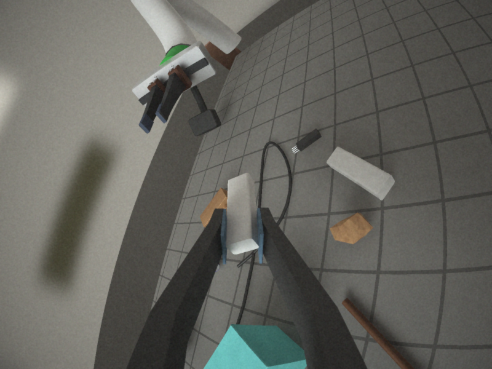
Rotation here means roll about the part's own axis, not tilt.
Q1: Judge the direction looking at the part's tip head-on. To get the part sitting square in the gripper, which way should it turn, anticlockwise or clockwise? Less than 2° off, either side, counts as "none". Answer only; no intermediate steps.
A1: anticlockwise
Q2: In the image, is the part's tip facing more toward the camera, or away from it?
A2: away
